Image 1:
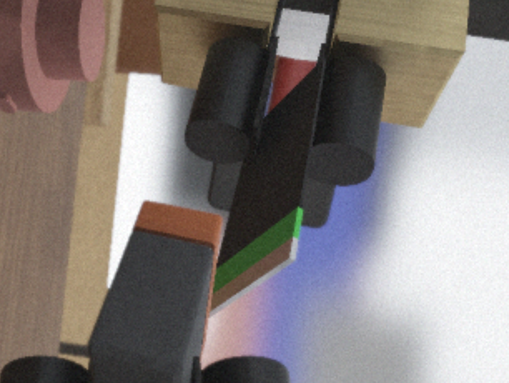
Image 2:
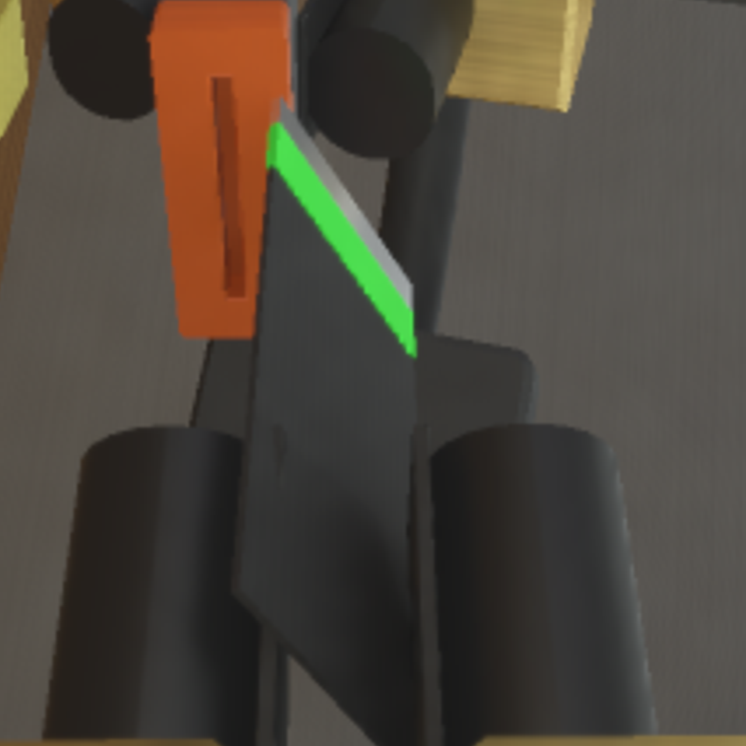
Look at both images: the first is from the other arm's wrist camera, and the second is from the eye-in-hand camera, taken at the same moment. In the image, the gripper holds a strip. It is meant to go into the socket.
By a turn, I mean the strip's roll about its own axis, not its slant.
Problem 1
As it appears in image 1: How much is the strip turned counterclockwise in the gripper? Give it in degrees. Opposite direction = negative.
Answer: -29

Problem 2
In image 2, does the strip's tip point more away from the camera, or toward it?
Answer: Away

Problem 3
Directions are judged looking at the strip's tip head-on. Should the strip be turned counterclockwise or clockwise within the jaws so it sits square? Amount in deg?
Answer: Counterclockwise, 29°

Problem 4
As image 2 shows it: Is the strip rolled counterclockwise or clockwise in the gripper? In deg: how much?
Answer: Counterclockwise, 29°
